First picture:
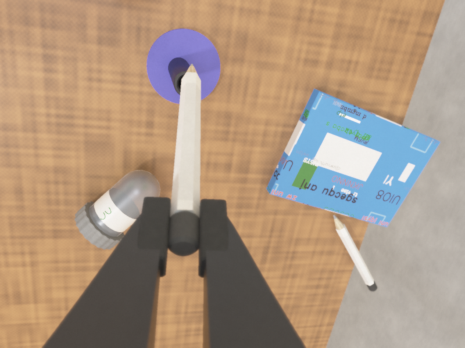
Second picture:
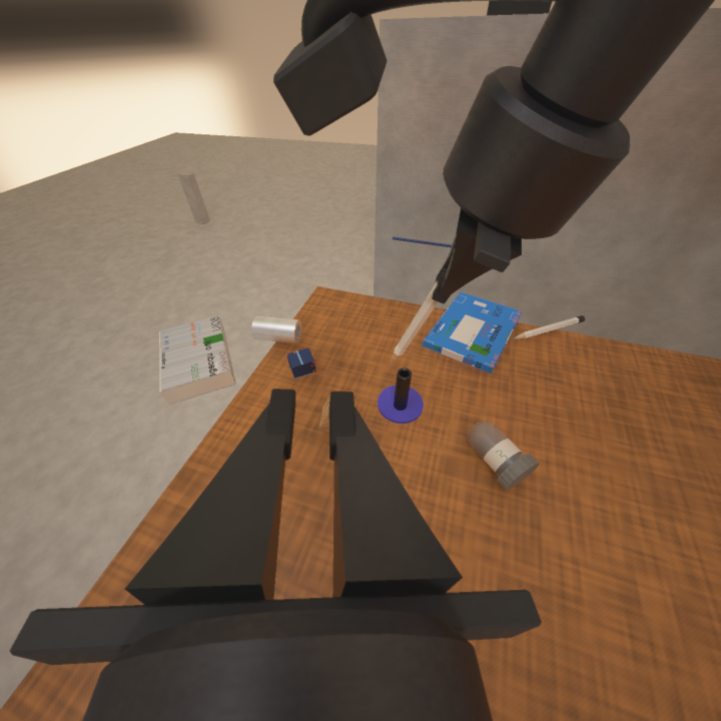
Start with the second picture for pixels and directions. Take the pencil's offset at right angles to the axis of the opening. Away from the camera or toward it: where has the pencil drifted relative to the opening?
Away from it

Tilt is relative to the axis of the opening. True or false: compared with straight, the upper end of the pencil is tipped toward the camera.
True

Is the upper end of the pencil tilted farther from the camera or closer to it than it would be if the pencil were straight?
closer

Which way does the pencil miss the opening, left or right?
left

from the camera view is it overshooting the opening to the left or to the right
to the left

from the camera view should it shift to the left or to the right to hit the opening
to the right

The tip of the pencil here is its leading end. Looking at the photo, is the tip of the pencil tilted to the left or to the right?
To the left.

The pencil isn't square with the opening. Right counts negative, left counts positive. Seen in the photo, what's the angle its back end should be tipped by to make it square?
17°
